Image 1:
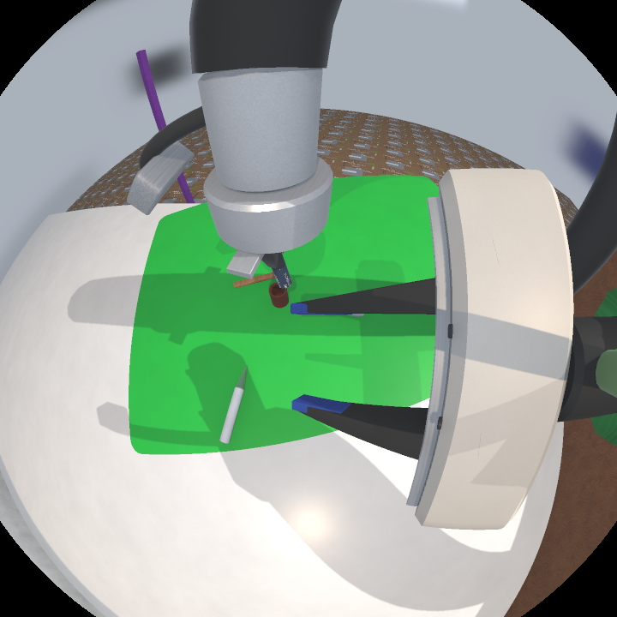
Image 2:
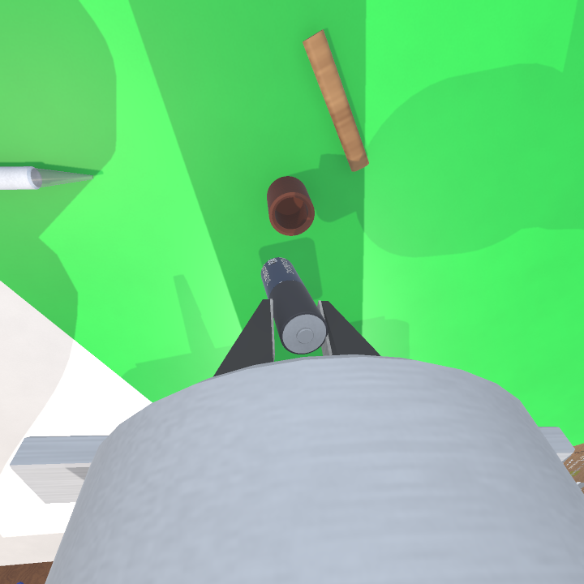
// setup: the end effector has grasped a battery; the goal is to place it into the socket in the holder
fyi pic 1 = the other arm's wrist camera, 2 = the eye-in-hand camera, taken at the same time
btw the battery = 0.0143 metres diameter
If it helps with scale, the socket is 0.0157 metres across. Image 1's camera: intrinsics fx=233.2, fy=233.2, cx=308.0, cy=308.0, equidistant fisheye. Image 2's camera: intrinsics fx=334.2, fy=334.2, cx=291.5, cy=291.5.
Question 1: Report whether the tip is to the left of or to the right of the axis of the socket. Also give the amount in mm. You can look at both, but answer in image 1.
Right, 9.5 mm
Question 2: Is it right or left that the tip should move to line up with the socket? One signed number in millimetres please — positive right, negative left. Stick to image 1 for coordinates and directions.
-9.5
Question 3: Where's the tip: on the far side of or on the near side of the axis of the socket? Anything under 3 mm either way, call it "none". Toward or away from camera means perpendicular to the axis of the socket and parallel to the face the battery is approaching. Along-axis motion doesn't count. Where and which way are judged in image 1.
Near side
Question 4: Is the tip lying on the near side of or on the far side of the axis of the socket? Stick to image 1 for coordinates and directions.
Near side
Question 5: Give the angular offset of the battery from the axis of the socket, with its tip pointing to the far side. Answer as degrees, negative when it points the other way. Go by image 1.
-10
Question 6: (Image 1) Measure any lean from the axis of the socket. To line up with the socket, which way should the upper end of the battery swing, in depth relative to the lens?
Toward the lens
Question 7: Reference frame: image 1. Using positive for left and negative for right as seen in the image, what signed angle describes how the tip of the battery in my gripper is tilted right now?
-8°
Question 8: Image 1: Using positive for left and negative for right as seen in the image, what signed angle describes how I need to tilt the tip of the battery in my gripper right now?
8°
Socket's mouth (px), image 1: [277, 289]
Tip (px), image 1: [285, 283]
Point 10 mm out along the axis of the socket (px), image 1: [276, 284]
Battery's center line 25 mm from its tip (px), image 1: [278, 265]
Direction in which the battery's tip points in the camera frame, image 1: [0.19, 0.60, 0.78]
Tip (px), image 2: [277, 273]
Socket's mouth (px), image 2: [291, 214]
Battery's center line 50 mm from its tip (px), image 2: [304, 334]
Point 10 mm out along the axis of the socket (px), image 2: [294, 223]
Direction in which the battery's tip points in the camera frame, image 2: [-0.19, -0.40, 0.89]
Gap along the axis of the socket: 26.8 mm
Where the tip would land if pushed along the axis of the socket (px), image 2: [273, 243]
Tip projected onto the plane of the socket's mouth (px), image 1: [287, 297]
